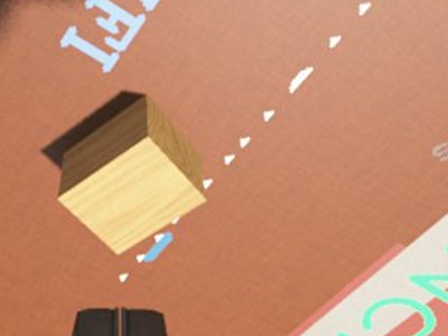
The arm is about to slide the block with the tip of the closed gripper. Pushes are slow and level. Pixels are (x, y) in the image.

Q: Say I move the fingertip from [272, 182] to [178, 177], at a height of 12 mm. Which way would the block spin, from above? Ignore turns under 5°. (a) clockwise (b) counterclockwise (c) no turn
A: c
